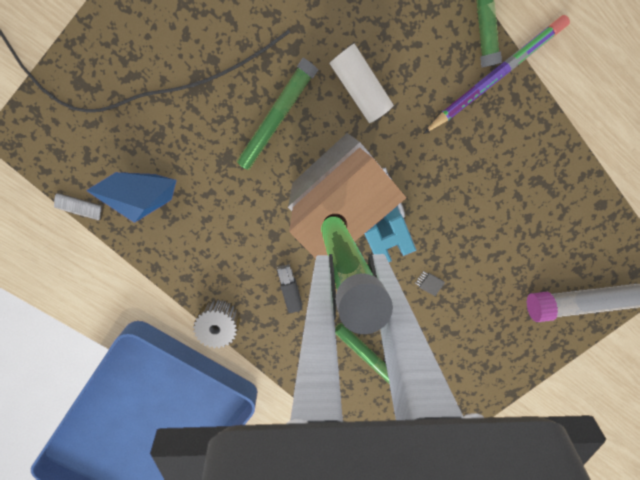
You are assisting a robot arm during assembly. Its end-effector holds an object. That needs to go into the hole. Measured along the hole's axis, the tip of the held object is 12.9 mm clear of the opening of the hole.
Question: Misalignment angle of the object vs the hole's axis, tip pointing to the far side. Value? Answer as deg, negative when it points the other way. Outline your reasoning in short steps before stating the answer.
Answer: If it were straight, the object would be seen about 17° from end-on
It's seen about 14° from end-on
Its back end leans 17 - 14 = 3° to the near side, so its tip points to the far side
Answer: 3
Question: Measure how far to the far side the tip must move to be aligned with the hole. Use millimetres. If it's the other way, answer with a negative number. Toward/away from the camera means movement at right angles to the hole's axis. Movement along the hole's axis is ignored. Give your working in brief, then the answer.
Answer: Tip at (333, 228), hole at (335, 225)
Gap along the axis ≈ 12.9 mm
Pushed straight in, it lands at (331, 221)
Its miss has a component of 4.6 px to the near side
Scale that way ≈ 1.81 px/mm
Offset = 4.6 / 1.81 = 2.5 mm
Answer: 2.5
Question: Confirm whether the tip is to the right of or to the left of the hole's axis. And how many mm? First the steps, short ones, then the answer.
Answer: Tip at (333, 228), hole at (335, 225)
Gap along the axis ≈ 12.9 mm
Pushed straight in, it lands at (331, 221)
Its miss has a component of 2.6 px left
Scale that way ≈ 1.89 px/mm
Offset = 2.6 / 1.89 = 1.4 mm
Answer: 1.4 mm left
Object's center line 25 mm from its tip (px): (338, 241)
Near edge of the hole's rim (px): (332, 213)
